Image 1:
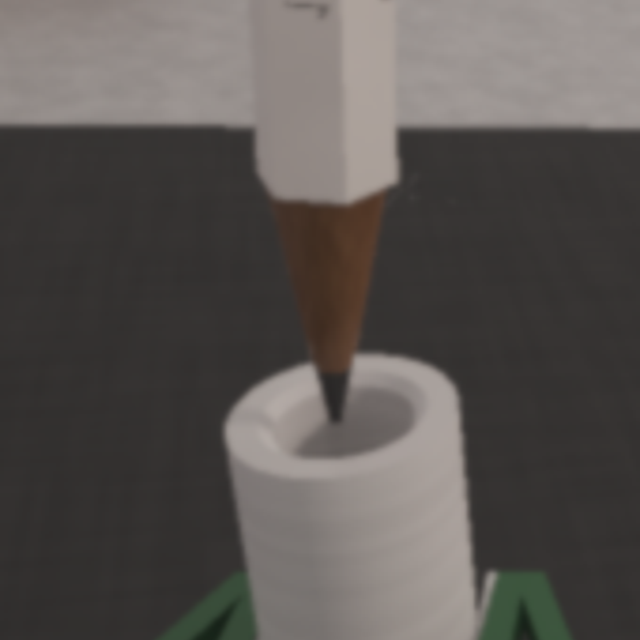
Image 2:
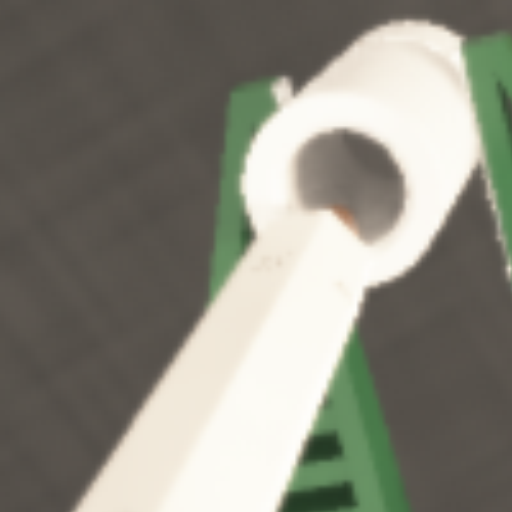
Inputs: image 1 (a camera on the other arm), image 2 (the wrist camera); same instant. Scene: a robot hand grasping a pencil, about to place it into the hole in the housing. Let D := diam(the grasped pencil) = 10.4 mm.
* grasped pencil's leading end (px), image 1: (335, 420)
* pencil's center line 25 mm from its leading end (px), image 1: (325, 136)
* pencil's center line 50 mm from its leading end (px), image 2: (260, 366)
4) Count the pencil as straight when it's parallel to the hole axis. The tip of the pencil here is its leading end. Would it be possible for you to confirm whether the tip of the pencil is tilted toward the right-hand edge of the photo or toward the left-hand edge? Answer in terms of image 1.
It is tilted toward the left-hand edge.
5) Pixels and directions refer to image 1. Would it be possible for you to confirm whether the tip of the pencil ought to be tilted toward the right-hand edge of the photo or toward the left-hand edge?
It ought to be tilted toward the right-hand edge.
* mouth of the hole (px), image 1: (343, 412)
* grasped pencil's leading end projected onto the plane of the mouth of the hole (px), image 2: (343, 208)
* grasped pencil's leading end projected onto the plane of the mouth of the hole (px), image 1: (335, 422)
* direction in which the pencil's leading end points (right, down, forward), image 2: [-0.05, -0.34, 0.94]
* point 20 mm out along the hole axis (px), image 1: (316, 191)
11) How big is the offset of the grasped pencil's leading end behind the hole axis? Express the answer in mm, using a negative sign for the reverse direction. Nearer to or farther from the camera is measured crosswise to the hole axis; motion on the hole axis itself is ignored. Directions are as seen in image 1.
-1.3
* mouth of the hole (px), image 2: (342, 192)
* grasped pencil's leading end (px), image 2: (343, 208)
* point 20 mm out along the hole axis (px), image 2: (296, 248)
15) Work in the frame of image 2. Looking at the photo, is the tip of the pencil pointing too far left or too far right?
It's pointing too far left.
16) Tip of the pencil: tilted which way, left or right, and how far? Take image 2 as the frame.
4° to the left
